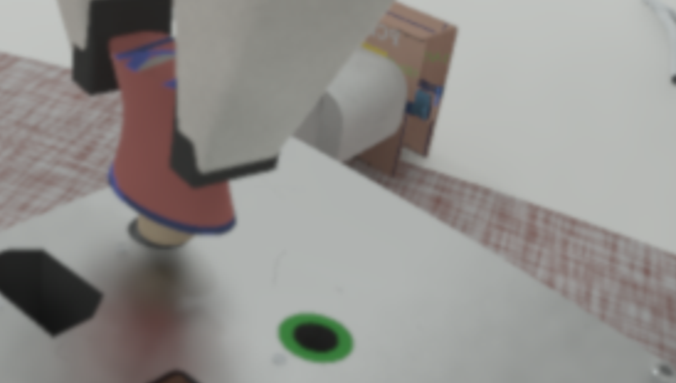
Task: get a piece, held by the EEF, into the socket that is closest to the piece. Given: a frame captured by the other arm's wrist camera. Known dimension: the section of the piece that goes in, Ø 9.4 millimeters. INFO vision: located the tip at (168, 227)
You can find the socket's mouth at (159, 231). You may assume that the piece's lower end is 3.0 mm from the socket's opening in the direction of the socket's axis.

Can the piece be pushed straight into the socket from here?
No. Swing the piece's top 2.1° right, pivoting on its tip. Shift the piece 1.3 mm left and 3.3 mm farther from the camera. Then slide it straight in.

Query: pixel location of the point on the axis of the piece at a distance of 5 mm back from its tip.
(170, 200)

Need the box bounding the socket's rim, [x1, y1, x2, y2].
[127, 213, 191, 249]

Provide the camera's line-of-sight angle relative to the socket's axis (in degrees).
56.4°

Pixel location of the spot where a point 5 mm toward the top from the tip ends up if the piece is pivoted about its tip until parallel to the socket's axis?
(171, 199)

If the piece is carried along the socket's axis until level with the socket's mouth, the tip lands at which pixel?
(166, 243)
